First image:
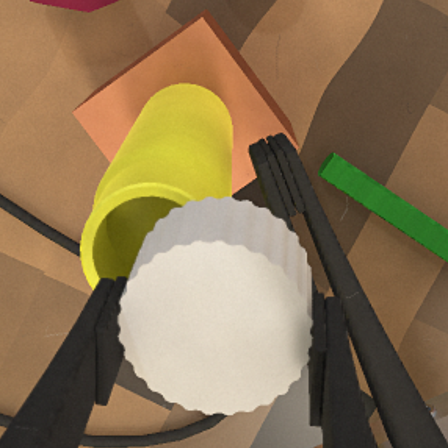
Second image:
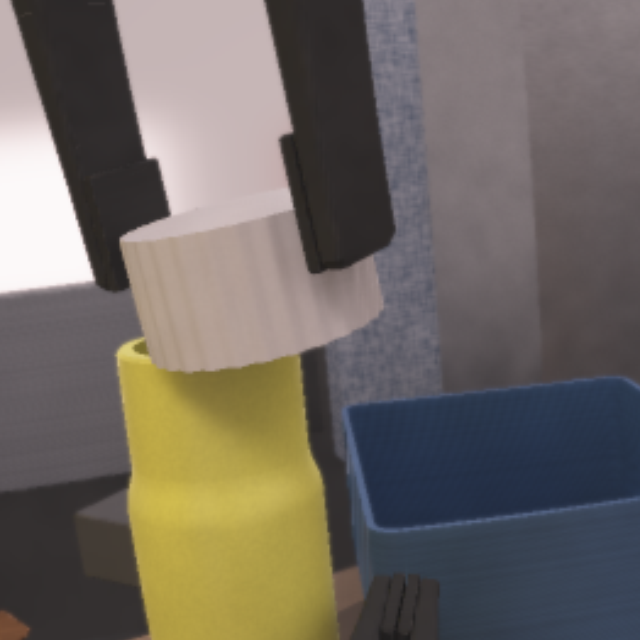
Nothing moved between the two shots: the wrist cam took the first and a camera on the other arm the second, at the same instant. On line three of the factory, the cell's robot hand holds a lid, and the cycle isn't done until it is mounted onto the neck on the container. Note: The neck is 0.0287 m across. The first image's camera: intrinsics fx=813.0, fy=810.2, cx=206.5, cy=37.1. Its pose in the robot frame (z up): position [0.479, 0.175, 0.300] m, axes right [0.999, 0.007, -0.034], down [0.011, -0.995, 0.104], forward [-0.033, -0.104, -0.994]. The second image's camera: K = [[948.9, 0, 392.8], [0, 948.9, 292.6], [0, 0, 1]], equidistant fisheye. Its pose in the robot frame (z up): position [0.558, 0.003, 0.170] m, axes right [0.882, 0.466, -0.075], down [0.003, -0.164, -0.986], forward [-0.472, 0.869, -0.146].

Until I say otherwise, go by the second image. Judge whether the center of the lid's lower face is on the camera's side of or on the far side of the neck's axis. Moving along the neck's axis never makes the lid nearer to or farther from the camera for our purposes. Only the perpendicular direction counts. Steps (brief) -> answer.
The second image: leading end at [266, 329], neck at [206, 339]
The first image: leading end at [223, 277], neck at [150, 253]
Let g be the gap along the axis, d the offset away from the second image's camera, and s the offset to the right in the second image
s ≈ 9.2 mm
In the second image it looks 0.6 mm out along the axis: 0.98 g + 0.18 d - 0.01 s = 0.6
In the first image it looks 15.0 mm across the axis (right is positive): -0.8 d + 0.6 s = 15.0
Solving: g = 2.9 mm, d = -11.8 mm
=> Camera's side

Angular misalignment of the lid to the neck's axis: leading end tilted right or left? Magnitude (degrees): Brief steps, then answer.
Leading end at [266, 329]
10 mm back along its center line: [250, 262]
If it were straight, that would be at [260, 260]
The difference has a component of 9.8 px left
At about 7.0 px/mm, that's 9.8 / 7.0 = 1.4 mm
Its back end leans asin(1.4 / 10) = 8° that way, so its leading end points right
=> Right, 8°

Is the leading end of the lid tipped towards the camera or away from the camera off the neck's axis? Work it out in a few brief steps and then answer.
If it were straight, the lid would be seen about 80° from end-on
It's seen about 77° from end-on
Its back end leans 80 - 77 = 3° towards the camera, so its leading end points away from the camera
=> Away
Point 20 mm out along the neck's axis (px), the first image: [139, 294]
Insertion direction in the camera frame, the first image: [0.03, -0.10, 0.99]
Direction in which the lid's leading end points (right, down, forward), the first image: [0.11, -0.23, 0.97]
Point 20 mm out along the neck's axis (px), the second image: [193, 212]
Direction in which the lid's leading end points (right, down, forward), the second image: [0.20, 0.95, 0.22]
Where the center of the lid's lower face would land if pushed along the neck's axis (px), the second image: [268, 348]
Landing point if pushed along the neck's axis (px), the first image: [223, 272]

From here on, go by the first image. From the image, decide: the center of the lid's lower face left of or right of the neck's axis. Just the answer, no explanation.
Right

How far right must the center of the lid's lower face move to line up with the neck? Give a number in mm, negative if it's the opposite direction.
-14.9
